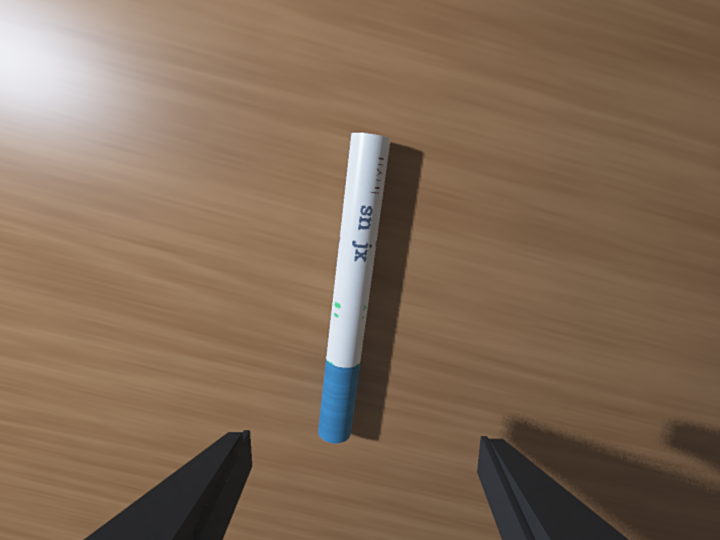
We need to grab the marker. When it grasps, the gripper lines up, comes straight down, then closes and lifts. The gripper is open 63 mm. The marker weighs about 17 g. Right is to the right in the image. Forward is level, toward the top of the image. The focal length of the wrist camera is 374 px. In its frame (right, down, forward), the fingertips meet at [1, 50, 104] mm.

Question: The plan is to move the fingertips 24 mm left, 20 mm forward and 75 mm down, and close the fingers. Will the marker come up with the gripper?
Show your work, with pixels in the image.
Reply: Open fingertips: [246, 298] and [382, 300]
Their height above the table: 5 mm
Way in: clear.
The fingers overlap it by 11 mm from their tips.
Width at the pads: 16 mm
Once gripped, the pads press on it head-on.
Weight: about 17 g
Center of mass: [350, 299], 1 mm horizontally from the middle of where it's gripped
The pads can hold that.
Answer: Yes
